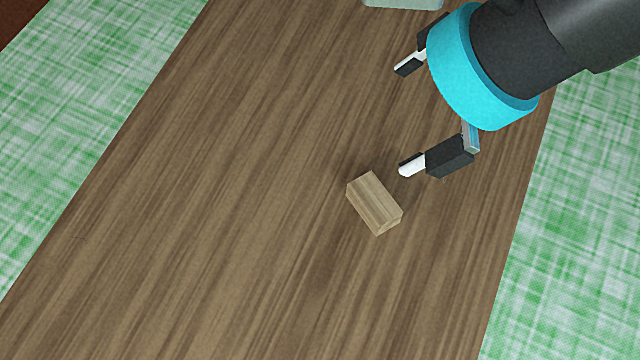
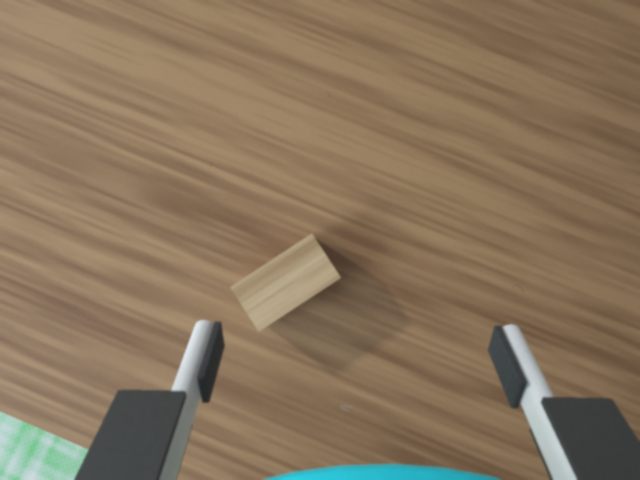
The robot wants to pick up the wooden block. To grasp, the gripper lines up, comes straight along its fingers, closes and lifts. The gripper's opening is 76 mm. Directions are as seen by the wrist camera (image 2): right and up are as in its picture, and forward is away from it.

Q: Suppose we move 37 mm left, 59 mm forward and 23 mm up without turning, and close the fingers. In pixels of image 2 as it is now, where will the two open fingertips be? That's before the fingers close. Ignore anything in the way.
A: (165, 247) and (347, 249)

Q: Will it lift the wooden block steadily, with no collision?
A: No.
